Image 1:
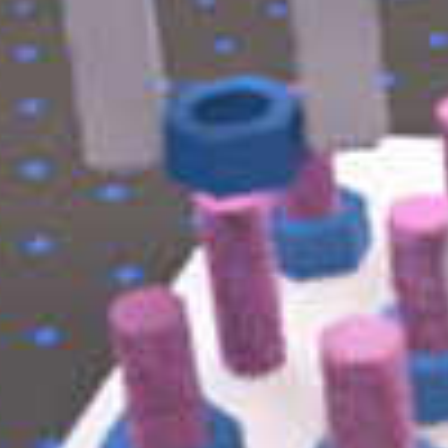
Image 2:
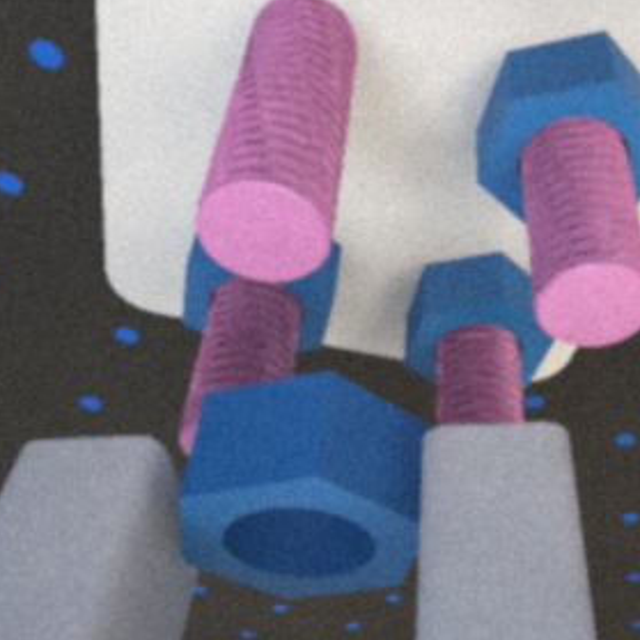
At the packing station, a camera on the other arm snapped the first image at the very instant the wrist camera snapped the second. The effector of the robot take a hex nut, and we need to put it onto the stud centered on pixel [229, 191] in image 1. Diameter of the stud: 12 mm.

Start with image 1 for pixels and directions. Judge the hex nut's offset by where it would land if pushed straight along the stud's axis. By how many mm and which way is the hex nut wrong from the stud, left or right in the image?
2 mm right

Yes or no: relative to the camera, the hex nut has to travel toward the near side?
No

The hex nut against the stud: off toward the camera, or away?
toward the camera

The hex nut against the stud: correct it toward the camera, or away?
away
